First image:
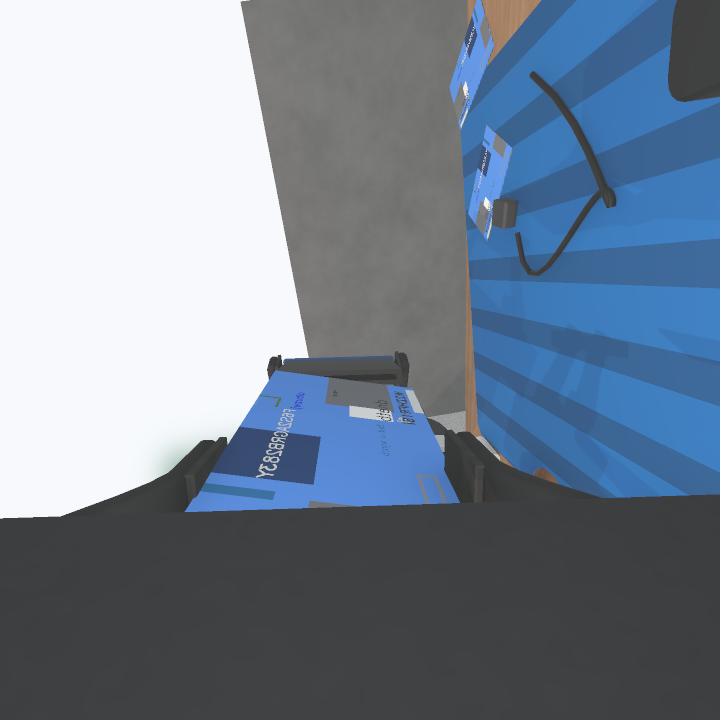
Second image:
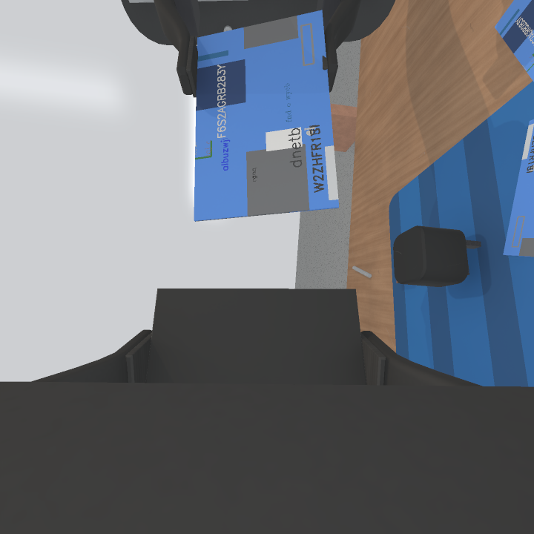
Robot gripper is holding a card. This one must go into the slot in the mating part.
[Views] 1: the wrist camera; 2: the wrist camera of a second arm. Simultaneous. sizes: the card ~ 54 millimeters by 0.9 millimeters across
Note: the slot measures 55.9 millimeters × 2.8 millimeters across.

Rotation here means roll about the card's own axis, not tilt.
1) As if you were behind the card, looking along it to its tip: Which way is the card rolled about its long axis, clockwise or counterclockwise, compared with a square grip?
Clockwise
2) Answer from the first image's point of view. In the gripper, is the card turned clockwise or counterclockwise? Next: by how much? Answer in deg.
9° clockwise
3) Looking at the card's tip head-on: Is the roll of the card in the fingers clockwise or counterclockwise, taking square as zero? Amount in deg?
9° counterclockwise
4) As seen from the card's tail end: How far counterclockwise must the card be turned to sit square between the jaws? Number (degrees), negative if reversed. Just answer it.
9
